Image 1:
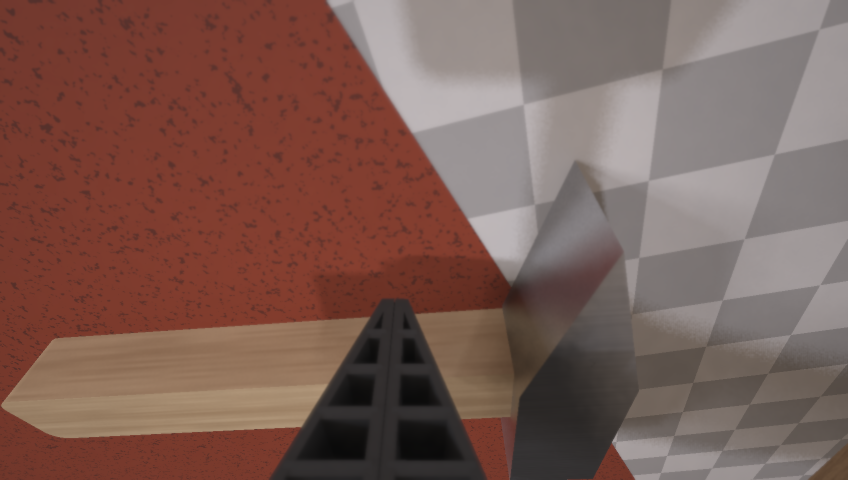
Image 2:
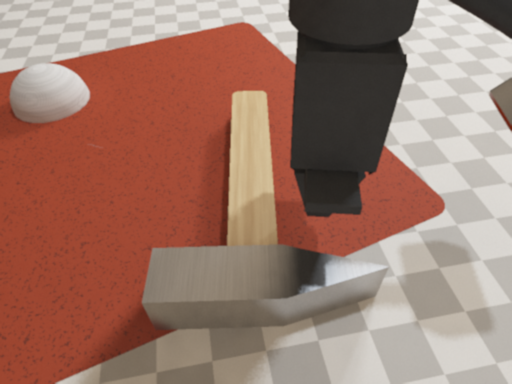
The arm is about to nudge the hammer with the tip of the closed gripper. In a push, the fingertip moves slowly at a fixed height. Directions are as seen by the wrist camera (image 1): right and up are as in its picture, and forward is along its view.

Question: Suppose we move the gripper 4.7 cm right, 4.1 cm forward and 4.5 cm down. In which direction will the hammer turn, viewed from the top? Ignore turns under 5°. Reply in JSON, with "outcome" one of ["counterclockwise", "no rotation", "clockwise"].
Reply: {"outcome": "counterclockwise"}

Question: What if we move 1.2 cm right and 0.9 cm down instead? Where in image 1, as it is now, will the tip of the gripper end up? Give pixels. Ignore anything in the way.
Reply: [442, 350]

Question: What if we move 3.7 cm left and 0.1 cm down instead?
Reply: [247, 320]
